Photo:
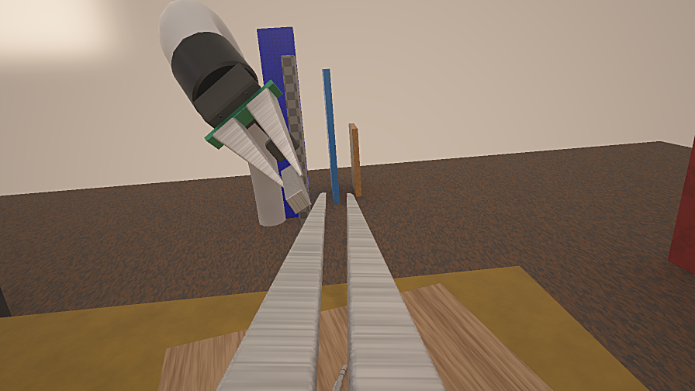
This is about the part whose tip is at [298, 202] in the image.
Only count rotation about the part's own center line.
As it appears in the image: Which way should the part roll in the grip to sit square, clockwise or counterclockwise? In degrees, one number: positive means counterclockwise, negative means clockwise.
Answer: 9
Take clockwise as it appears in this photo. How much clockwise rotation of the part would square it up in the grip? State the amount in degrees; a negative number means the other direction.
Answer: -9
